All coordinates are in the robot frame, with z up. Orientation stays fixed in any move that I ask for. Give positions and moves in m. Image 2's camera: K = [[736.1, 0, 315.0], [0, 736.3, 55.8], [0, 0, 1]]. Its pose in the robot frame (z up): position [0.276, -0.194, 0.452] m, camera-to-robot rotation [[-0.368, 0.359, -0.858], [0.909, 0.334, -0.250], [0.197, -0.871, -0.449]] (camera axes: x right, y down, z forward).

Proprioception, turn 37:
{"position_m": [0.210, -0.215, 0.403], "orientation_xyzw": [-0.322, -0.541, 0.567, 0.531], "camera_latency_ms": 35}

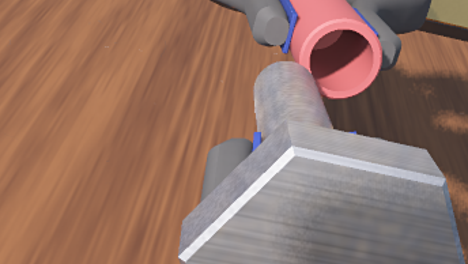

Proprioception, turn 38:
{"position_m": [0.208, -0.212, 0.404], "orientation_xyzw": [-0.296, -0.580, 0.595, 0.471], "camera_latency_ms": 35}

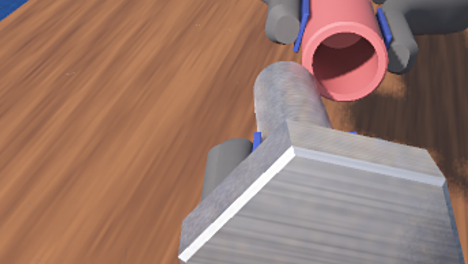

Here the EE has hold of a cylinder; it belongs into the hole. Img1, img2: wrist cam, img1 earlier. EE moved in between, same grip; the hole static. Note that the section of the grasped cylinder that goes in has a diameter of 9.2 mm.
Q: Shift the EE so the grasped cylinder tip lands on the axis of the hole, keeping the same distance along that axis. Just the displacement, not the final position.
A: [-0.004, 0.007, 0.005]
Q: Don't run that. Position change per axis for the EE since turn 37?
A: [-0.002, 0.003, 0.001]
